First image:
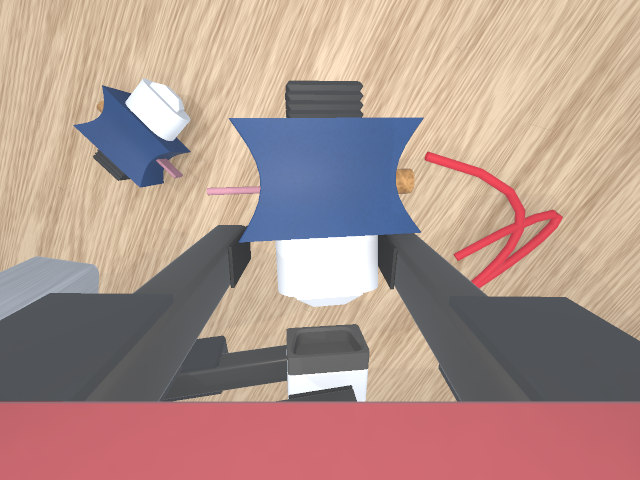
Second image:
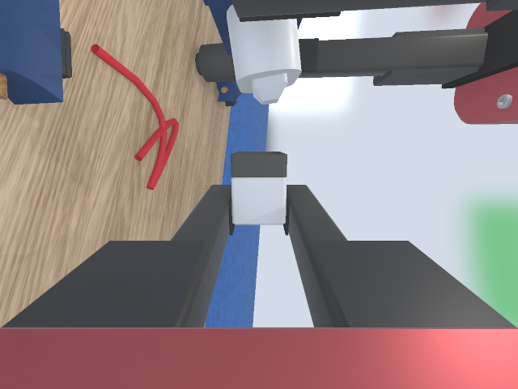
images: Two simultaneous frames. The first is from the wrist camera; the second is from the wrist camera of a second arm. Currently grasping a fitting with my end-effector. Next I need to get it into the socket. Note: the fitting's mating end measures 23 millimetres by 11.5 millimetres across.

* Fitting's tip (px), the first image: (328, 302)
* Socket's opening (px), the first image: (325, 339)
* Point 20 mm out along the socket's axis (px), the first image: (327, 293)
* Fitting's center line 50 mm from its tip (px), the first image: (323, 158)
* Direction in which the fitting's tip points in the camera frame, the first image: [0.03, 0.99, 0.16]
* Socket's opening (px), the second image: (259, 152)
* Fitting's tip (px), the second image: (270, 102)
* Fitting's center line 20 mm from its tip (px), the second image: (262, 41)
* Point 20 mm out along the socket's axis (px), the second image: (259, 97)
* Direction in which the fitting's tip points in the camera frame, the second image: [0.14, 0.96, 0.24]
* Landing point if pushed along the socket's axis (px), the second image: (269, 152)
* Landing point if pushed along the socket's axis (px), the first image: (327, 346)
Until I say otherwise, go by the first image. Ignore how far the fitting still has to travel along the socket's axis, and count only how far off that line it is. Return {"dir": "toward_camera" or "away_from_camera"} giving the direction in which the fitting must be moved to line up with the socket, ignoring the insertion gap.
{"dir": "away_from_camera"}
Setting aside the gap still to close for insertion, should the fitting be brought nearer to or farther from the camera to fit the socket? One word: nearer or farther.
farther
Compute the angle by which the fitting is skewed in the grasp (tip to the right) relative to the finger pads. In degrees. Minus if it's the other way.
3
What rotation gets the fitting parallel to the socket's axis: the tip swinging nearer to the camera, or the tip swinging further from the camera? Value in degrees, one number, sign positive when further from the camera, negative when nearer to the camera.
8
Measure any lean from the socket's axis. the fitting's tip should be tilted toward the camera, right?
no
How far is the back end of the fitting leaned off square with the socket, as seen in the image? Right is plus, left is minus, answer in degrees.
-3°
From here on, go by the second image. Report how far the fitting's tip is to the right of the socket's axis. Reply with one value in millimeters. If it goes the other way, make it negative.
4
